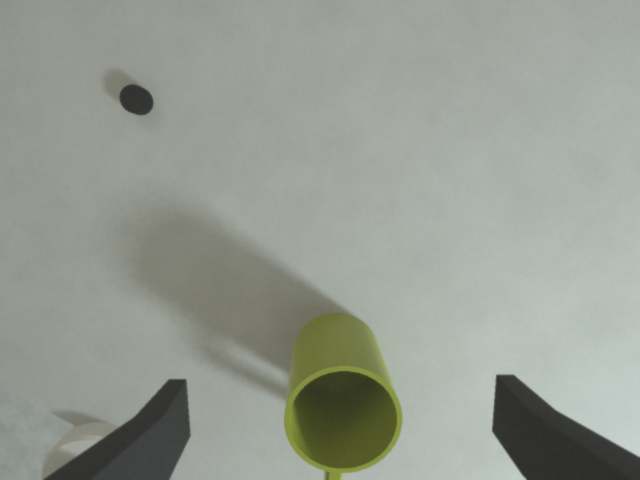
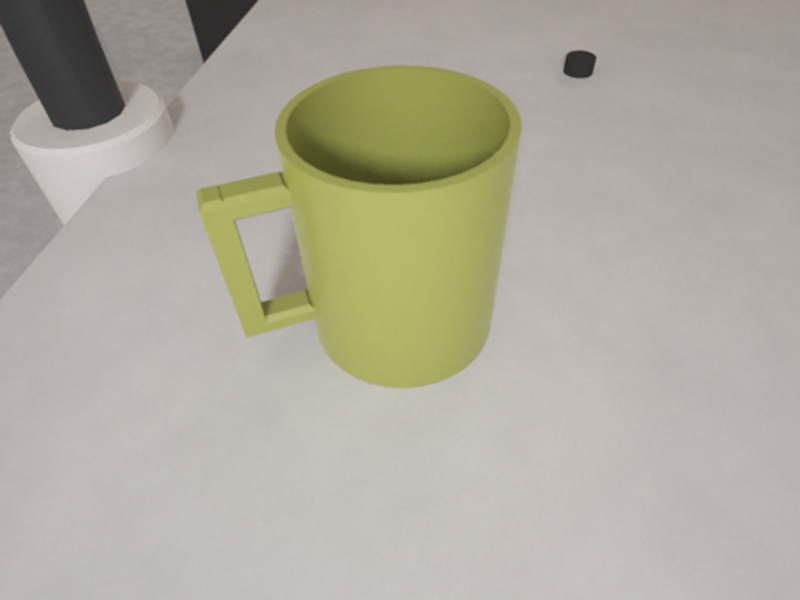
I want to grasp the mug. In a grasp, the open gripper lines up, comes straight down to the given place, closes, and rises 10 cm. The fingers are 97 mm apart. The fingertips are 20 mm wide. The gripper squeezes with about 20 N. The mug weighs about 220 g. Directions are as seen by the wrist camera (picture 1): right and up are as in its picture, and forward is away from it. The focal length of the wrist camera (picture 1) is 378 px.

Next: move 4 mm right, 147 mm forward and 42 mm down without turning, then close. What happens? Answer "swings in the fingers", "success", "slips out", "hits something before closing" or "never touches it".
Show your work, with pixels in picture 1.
Open fingertips: (266, 374) and (403, 372)
Their height above the table: 70 mm
Way in: clear.
The fingers overlap it by 25 mm from their tips.
Width at the pads: 73 mm
Once gripped, the pads press on it about 20° from head-on.
Weight: about 220 g
Center of mass: (337, 384), 26 mm horizontally from the middle of where it's gripped
The pads can hold that.
Answer: success
